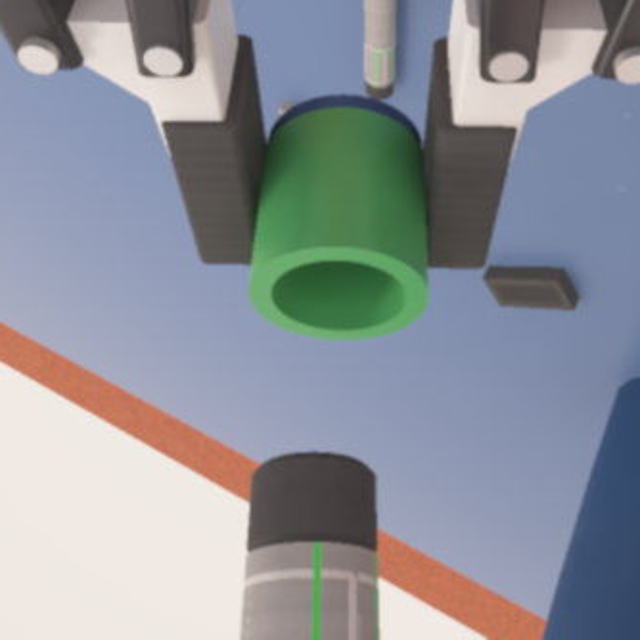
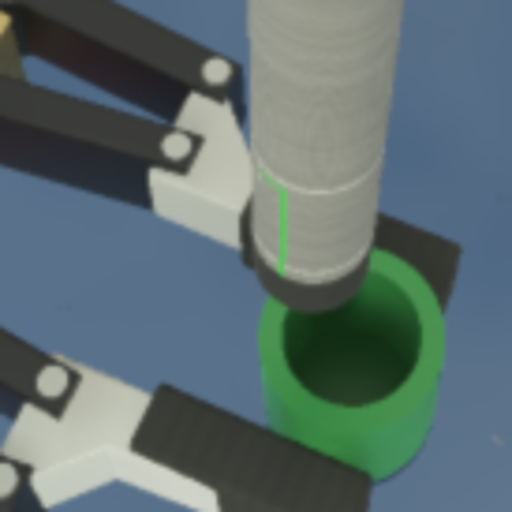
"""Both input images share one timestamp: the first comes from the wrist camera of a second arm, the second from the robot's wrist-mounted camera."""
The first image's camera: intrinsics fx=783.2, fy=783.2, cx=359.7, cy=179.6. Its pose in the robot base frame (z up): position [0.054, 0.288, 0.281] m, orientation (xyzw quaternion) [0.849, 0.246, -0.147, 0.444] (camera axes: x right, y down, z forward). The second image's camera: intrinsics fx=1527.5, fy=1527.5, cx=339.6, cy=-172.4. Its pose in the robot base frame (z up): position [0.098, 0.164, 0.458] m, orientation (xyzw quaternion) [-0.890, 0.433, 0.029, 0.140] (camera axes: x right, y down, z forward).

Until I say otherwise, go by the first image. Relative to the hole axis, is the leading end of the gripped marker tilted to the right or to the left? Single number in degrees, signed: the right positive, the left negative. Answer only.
-2

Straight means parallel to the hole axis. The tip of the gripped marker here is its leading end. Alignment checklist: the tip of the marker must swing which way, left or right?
right
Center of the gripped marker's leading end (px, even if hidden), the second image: [311, 258]

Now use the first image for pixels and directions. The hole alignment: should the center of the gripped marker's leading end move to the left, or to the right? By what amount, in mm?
2.2 mm right

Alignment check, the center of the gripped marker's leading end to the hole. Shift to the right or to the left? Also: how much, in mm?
2.2 mm right
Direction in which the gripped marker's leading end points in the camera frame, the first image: [-0.01, -0.79, 0.61]
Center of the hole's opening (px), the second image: [351, 335]
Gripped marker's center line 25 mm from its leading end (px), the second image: [316, 170]
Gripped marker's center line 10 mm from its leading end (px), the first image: [312, 557]
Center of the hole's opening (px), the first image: [338, 297]
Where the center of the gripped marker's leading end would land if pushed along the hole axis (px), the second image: [313, 333]

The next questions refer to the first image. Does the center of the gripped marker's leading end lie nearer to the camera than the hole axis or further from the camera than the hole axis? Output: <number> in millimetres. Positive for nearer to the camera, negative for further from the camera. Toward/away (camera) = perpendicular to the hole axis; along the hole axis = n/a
5.1

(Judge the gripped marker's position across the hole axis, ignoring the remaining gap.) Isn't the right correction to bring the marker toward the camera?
No
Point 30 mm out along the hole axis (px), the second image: [354, 253]
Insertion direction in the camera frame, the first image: [0.02, -0.77, 0.63]
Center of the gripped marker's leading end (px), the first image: [314, 470]
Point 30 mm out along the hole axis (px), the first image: [329, 503]
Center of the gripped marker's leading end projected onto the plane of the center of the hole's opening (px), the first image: [325, 278]
